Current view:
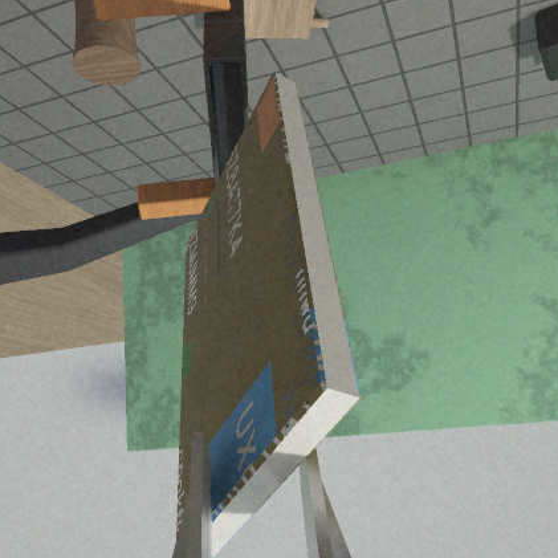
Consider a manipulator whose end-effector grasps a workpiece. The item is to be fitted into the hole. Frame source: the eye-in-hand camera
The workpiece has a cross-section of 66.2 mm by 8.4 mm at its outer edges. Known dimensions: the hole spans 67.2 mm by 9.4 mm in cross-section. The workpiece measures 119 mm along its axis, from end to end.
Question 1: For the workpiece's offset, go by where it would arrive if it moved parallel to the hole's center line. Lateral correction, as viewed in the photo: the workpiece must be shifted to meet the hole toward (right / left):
Left
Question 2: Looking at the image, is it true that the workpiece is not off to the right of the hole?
No
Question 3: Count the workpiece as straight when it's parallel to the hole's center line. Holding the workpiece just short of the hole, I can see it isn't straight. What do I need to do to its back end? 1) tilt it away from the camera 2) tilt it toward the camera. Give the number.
1
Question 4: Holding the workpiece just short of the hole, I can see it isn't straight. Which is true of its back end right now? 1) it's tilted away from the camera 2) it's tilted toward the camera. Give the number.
2
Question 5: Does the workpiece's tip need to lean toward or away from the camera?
It needs to lean toward the camera.
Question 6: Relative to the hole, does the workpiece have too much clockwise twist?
Yes.
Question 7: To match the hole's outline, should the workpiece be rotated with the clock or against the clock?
against
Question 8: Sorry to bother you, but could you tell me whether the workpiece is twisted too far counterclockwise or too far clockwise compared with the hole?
Clockwise
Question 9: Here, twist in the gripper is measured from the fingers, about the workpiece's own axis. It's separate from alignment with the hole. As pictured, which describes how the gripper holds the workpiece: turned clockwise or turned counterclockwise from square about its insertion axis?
It's held turned clockwise from square.
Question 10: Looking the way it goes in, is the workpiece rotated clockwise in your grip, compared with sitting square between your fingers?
Yes
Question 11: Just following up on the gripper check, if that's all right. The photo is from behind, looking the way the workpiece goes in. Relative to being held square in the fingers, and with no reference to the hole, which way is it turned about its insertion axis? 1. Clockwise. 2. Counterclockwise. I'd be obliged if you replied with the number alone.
1
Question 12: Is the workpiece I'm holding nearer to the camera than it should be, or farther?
It's nearer than it should be.
